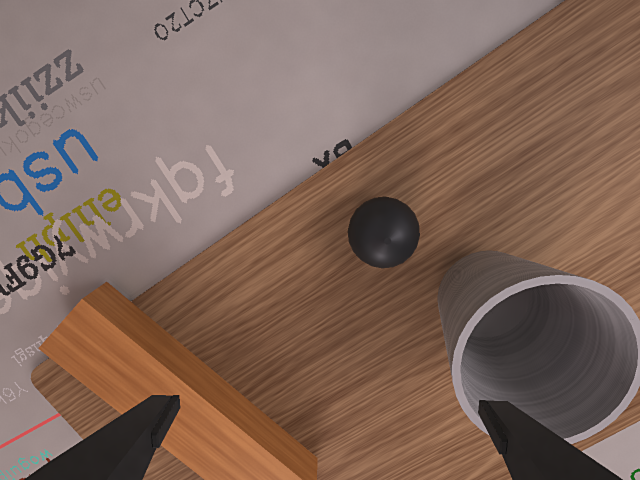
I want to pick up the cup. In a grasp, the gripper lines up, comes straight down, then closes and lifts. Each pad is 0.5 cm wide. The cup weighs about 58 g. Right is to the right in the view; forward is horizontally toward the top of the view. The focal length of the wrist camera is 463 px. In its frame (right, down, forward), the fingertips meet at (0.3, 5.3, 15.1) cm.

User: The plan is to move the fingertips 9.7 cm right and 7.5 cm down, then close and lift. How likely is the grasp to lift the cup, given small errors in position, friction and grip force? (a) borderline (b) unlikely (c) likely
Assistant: c

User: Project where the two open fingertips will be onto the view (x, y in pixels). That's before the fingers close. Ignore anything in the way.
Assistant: (430, 314) and (635, 317)

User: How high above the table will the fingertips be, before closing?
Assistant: 4.4 cm
